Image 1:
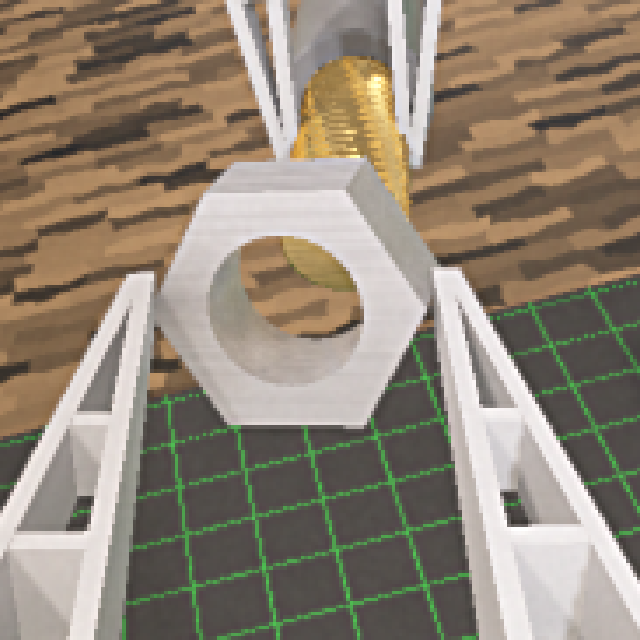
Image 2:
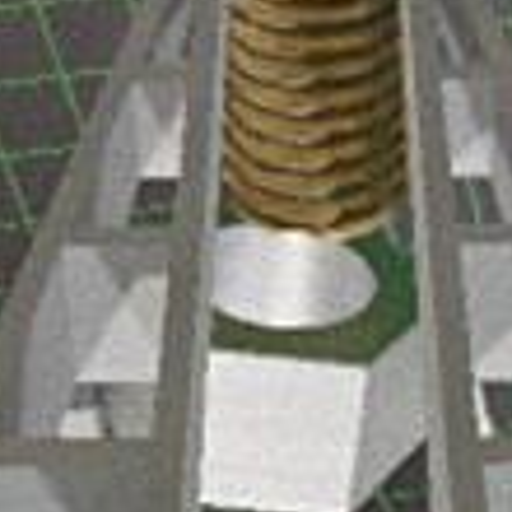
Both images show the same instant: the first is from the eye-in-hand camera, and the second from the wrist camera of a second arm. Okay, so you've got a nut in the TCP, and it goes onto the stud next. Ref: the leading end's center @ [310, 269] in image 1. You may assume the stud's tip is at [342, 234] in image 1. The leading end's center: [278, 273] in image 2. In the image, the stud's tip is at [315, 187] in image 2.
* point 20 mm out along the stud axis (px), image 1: [334, 318]
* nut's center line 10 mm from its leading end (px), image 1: [292, 299]
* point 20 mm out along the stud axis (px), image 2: [315, 377]
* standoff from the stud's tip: 9 mm
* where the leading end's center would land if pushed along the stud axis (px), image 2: [277, 187]
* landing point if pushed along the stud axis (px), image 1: [315, 235]

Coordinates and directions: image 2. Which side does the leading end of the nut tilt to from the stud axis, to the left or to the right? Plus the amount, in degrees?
right, 7 degrees

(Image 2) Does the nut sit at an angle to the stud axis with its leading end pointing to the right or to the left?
right

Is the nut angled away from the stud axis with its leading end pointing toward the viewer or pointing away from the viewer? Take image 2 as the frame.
away

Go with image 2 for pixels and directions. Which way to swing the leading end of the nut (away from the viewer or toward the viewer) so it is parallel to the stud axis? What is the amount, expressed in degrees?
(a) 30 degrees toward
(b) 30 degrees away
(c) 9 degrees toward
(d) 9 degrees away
c

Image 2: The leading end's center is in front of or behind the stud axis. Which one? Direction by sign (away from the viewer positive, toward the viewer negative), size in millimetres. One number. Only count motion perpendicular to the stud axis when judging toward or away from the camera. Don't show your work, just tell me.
0

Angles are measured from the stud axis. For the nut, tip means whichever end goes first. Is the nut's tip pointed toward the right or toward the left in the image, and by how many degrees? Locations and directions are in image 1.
Toward the right, 9°

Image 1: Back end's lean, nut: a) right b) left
b
